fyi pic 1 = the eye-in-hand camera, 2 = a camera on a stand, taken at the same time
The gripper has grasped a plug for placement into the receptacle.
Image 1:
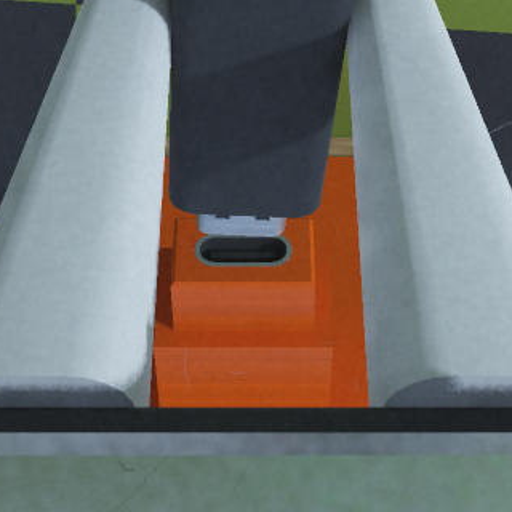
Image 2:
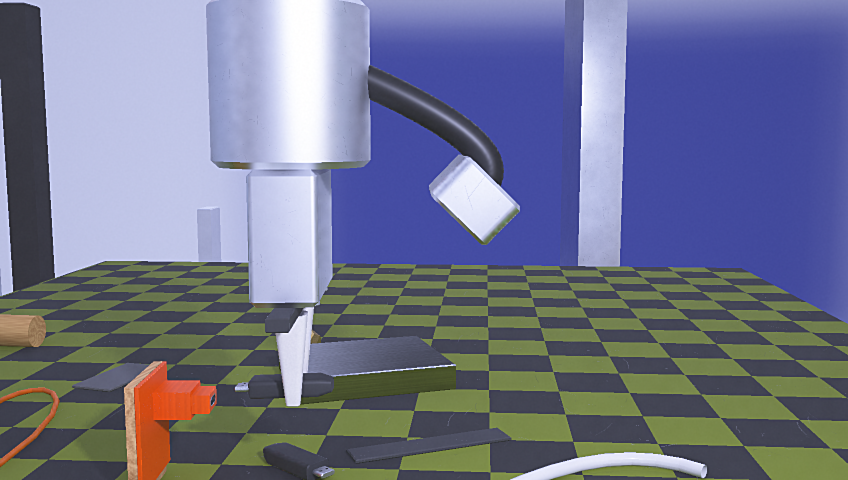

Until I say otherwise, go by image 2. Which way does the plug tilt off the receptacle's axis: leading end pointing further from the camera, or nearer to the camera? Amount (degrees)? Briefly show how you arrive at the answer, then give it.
If it were straight, the plug would be seen about 79° from end-on
It's seen about 74° from end-on
Its tail end leans 79 - 74 = 5° nearer to the camera, so its leading end points further from the camera
=> 5° further
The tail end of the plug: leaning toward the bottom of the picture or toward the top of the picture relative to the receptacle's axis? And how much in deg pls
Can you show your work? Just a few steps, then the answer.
Leading end at [236, 387]
30 mm back along its center line: [301, 385]
If it were straight, that would be at [302, 387]
The difference has a component of 1.8 px toward the top of the picture
At about 2.2 px/mm, that's 1.8 / 2.2 = 0.8 mm
Its tail end leans asin(0.8 / 30) = 2° that way, so its leading end points toward the bottom of the picture
=> 2° up
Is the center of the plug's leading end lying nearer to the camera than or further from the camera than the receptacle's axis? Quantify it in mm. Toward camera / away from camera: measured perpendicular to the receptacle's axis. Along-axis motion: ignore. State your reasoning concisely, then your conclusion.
Image 2: leading end at [236, 387], receptacle at [213, 399]
Image 1: leading end at [240, 225], receptacle at [243, 249]
Let g be the gap along the axis, d the offset away from image 2's camera, and s the offset downward in image 2
s ≈ -5.5 mm
In image 2 it looks 10.5 mm out along the axis: 0.98 g + 0.22 d = 10.5
In image 1 it looks -0.2 mm across the axis (right is positive): -0.95 d + 0.32 s = -0.2
Solving: g = 11.1 mm, d = -1.6 mm
=> 1.6 mm nearer
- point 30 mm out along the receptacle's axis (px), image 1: [240, 37]
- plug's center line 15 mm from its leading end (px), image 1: [249, 122]
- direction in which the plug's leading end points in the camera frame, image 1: [-0.06, 0.68, 0.73]
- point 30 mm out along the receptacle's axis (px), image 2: [278, 399]
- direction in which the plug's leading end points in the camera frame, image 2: [-1.00, 0.04, 0.05]
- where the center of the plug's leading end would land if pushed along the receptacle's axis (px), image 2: [212, 387]
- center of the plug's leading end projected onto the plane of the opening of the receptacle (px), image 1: [241, 296]
